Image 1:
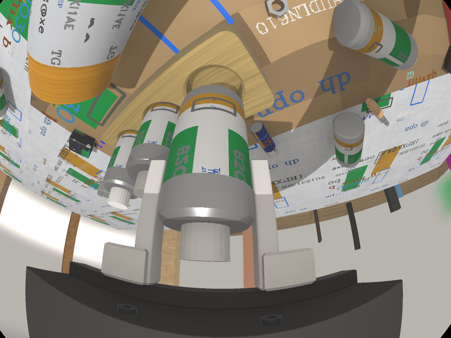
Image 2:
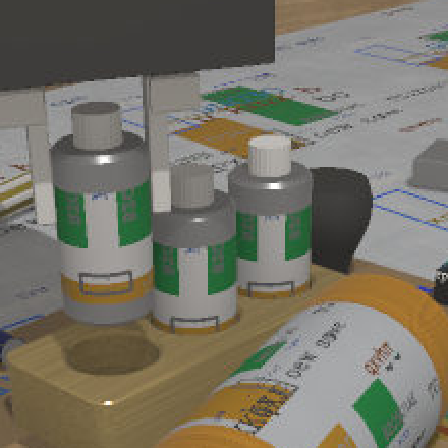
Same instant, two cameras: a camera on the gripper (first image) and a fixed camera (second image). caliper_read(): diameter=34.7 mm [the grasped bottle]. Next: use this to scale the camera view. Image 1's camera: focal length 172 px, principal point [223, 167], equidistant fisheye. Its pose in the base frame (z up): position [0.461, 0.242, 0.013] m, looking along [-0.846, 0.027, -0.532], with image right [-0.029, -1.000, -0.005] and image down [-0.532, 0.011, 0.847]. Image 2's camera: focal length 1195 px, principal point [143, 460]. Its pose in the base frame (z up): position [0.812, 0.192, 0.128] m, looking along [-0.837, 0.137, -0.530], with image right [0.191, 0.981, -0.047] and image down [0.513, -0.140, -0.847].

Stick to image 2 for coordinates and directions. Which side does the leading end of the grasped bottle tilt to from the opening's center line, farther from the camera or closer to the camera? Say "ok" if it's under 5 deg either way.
ok
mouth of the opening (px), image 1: [214, 92]
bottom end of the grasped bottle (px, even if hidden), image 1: [212, 109]
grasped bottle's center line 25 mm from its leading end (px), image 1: [210, 142]
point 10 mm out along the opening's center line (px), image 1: [213, 101]
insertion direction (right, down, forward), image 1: [0.01, -0.85, 0.53]
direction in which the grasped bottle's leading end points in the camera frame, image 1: [0.01, -0.85, 0.53]
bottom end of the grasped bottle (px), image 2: [109, 308]
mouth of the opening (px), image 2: [112, 351]
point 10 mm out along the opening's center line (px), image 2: [110, 328]
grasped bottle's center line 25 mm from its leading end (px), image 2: [105, 246]
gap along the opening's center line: 18 mm
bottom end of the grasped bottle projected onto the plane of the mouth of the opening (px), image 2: [112, 352]
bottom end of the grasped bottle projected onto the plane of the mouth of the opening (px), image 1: [214, 91]
